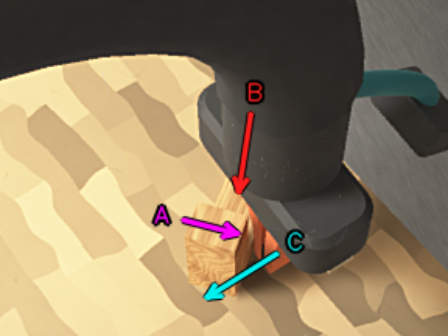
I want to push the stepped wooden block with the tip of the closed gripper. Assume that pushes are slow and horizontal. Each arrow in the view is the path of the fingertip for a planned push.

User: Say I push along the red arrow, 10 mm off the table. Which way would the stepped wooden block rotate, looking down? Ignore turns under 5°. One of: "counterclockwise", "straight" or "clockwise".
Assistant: straight
